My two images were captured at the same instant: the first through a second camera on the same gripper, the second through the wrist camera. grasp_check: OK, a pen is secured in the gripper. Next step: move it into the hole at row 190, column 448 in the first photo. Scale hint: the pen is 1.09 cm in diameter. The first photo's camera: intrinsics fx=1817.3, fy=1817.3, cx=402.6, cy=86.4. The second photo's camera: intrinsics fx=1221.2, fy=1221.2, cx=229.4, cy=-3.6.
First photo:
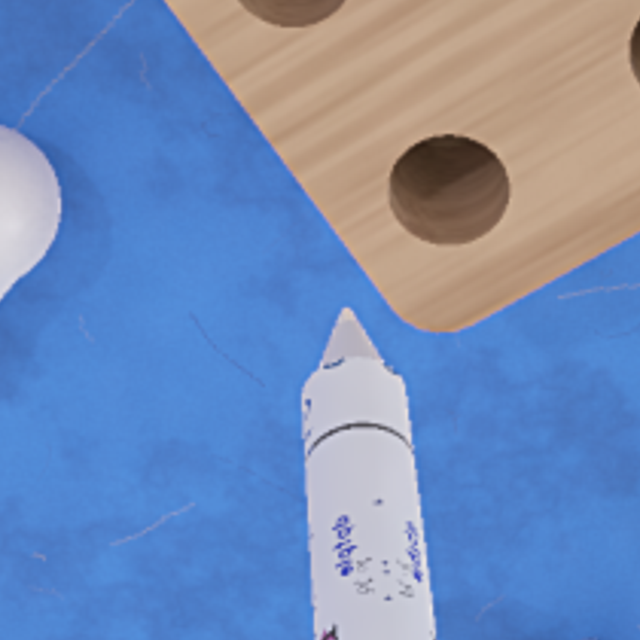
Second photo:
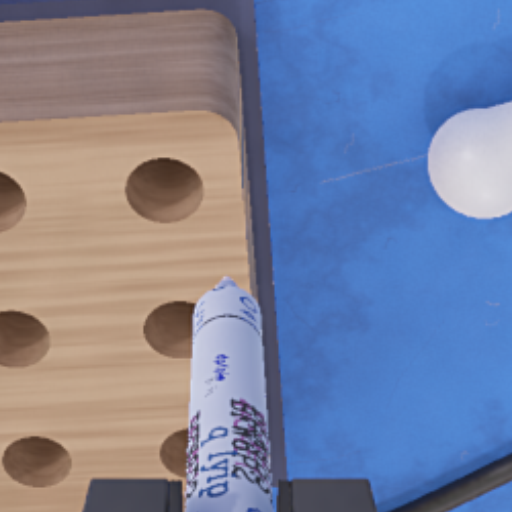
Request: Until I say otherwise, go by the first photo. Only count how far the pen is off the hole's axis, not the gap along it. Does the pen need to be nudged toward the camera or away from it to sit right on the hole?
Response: Toward it

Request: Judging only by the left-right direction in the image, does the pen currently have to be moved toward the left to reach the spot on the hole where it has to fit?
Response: No

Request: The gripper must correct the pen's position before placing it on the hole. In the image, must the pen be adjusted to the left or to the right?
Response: To the right

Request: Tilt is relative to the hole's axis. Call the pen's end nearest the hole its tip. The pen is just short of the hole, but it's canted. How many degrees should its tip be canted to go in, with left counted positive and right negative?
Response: -6°

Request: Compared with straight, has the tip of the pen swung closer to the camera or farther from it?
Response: closer

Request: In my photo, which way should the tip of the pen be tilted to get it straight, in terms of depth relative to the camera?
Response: Away from the camera

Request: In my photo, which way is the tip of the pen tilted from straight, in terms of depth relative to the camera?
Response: Toward the camera
